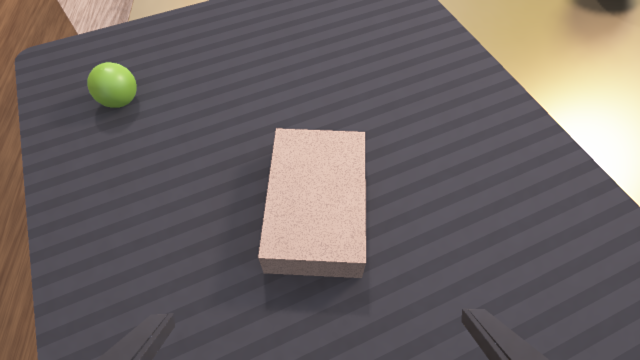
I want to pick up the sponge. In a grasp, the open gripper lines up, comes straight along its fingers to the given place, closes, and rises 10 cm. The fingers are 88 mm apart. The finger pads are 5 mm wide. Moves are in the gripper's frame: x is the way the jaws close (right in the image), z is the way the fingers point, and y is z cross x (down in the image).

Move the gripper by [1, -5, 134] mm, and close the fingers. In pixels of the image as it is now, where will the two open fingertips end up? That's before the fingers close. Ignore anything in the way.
[249, 208] and [388, 206]

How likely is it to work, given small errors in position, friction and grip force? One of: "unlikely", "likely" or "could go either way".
could go either way
